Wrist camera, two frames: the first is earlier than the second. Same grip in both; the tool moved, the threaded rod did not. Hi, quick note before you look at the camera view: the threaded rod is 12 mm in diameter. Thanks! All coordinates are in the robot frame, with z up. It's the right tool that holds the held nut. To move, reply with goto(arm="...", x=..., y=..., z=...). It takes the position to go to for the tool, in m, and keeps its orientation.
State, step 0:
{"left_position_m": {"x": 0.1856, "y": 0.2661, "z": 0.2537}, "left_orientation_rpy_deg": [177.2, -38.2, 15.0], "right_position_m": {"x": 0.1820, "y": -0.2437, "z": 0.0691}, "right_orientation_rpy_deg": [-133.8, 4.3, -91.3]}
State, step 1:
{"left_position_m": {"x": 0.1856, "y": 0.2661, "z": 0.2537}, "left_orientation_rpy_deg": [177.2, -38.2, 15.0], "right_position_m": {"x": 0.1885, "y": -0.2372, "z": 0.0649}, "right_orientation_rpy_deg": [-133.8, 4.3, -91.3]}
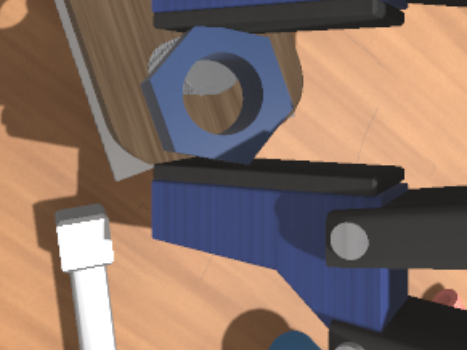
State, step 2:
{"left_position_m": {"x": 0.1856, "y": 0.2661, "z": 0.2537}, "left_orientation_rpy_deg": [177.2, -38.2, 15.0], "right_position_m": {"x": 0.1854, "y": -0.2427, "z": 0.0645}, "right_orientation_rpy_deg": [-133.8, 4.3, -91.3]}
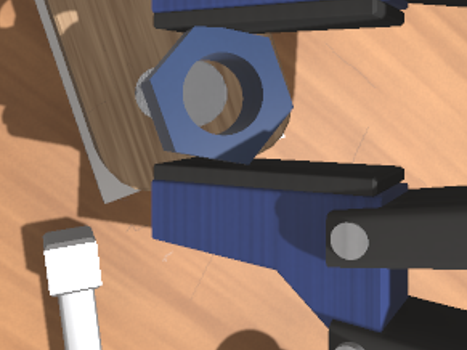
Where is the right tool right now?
{"x": 0.1854, "y": -0.2427, "z": 0.0645}
